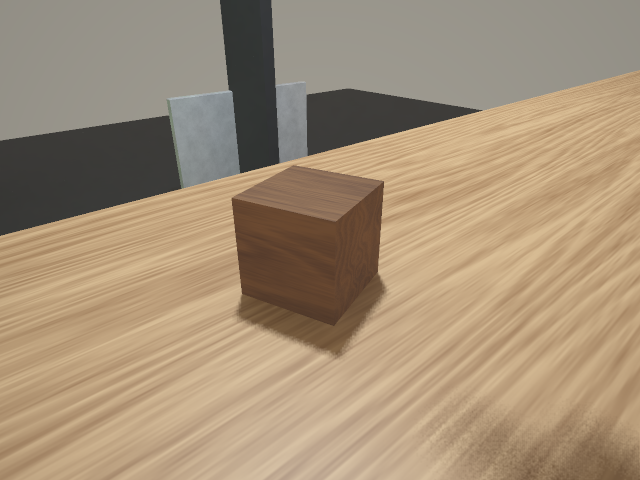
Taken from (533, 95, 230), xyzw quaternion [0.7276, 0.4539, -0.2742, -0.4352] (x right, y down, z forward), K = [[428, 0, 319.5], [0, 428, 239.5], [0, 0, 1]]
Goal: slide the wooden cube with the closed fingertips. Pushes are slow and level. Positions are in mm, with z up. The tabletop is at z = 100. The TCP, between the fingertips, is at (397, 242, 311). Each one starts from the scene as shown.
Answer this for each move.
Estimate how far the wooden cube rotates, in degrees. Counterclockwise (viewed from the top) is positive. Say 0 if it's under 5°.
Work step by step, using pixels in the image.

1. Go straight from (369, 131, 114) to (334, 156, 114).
Center of mass: (311, 238)
Path: (236, 294) to (263, 249)
Looking along the push, its line passes 29 mm left of the center of mass.
Pushing on the left turns it clockwise.
Answer: -37

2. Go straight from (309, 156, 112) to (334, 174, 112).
Center of mass: (311, 238)
Path: (250, 234) to (293, 246)
Looking along the push, its line passes 11 mm left of the center of mass.
Pushing on the left turns it clockwise.
Answer: -12

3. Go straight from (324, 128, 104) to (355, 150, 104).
Center of mass: (311, 238)
Path: (211, 268) to (266, 286)
Looking along the push, its line passes 20 mm right of the center of mass.
Pushing on the right turns it counterclockwise.
Answer: 32
